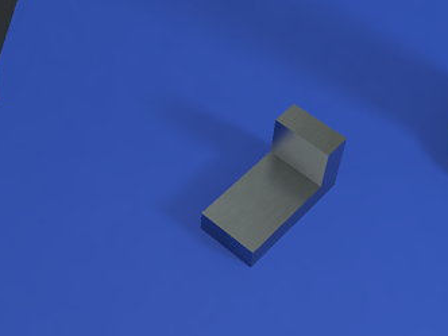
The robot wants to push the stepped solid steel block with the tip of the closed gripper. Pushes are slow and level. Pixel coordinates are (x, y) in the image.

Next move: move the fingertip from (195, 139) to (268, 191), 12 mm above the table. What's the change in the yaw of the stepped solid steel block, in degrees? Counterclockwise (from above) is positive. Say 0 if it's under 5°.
19
